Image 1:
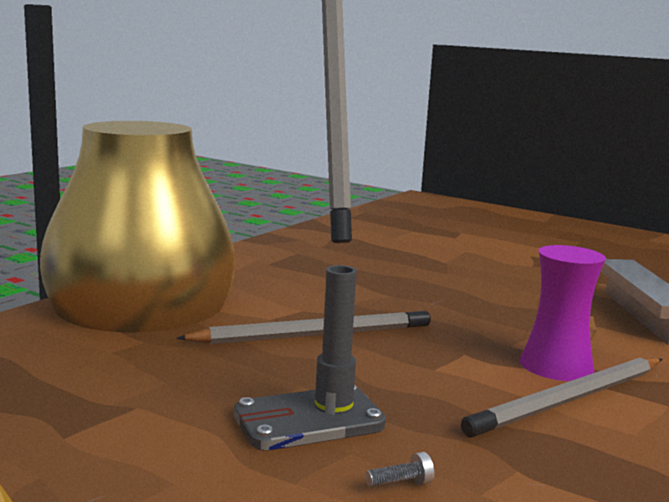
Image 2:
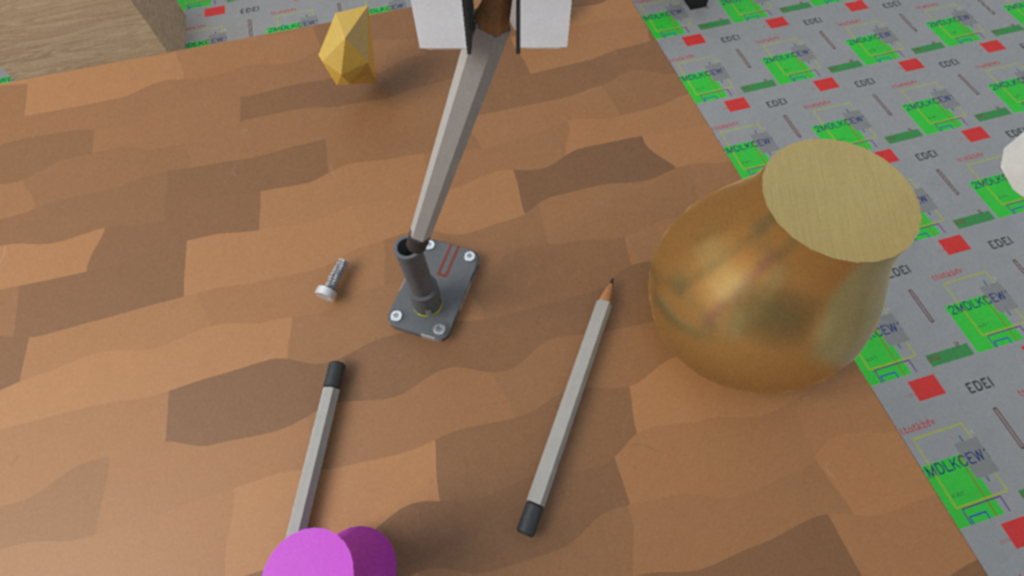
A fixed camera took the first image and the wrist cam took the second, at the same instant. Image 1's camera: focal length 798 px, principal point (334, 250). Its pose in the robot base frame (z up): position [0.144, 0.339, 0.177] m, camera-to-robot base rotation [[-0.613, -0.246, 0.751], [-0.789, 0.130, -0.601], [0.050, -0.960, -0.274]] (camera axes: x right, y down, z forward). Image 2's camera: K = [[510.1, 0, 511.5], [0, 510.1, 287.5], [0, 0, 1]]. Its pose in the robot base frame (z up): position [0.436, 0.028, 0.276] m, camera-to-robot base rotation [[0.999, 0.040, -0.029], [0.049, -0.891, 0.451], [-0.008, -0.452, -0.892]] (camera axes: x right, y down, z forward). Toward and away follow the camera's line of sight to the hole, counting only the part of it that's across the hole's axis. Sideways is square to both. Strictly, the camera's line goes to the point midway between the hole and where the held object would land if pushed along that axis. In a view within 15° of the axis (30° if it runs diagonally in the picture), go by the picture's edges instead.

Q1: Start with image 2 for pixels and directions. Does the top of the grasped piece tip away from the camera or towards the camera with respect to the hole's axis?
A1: towards
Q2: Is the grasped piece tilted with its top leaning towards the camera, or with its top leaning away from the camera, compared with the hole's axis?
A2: towards
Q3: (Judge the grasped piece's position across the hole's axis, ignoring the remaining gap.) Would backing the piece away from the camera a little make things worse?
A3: No
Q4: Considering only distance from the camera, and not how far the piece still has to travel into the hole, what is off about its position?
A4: It is too close to the camera
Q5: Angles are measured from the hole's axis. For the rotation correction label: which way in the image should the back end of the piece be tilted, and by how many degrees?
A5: Left, 13.3°
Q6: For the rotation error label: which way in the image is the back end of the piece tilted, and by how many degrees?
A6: Right, 13.3°
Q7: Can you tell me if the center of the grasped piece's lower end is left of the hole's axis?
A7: no
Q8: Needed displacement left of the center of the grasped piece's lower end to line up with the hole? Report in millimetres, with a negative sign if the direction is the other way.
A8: 4.0
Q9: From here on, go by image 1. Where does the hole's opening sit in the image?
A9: (341, 269)
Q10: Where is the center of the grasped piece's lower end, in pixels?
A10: (341, 242)
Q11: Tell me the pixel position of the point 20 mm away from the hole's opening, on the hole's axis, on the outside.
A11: (344, 221)
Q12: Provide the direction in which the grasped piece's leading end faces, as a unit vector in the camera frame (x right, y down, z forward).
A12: [0.04, 1.00, -0.05]
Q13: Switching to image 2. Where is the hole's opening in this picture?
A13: (407, 246)
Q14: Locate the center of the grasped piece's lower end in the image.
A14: (416, 245)
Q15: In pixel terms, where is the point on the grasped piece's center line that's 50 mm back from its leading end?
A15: (435, 189)
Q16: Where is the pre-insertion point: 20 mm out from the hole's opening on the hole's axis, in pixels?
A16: (397, 221)
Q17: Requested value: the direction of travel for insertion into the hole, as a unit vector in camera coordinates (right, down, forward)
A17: [0.01, 0.45, 0.89]
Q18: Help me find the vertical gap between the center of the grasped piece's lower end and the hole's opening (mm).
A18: 9.1 mm
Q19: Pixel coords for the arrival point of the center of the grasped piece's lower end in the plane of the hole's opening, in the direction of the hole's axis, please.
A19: (420, 256)
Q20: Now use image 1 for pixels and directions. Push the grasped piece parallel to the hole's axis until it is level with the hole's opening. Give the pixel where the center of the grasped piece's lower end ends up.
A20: (340, 264)
